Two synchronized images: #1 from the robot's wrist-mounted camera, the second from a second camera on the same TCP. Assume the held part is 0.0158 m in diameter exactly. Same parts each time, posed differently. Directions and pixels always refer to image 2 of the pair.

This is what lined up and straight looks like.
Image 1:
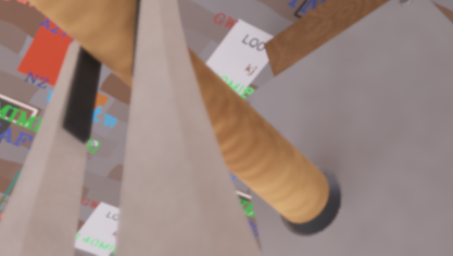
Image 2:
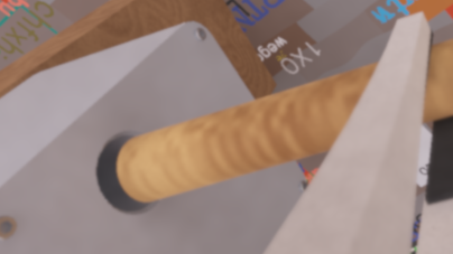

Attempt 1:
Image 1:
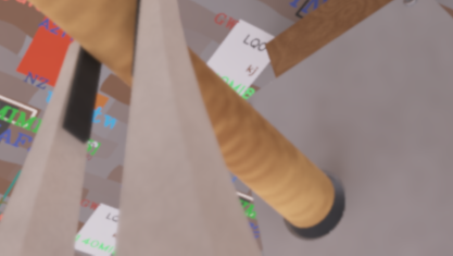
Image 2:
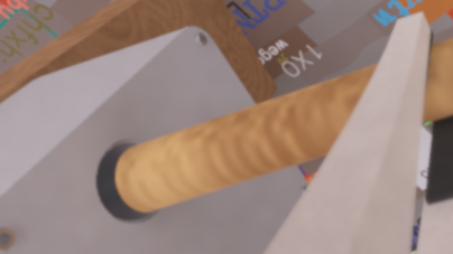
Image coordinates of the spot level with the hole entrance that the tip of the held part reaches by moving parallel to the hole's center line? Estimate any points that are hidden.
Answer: [135, 180]
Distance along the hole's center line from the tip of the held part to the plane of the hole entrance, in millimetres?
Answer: 2.7 mm

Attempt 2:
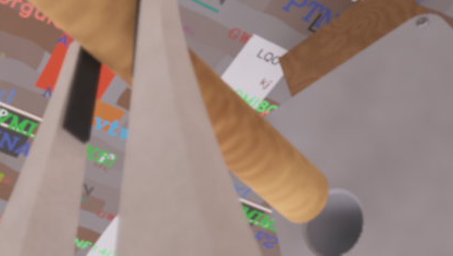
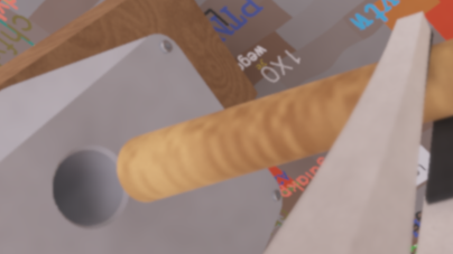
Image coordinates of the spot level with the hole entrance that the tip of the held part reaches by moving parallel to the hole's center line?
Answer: [96, 184]
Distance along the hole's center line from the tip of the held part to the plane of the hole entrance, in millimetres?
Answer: 14.0 mm
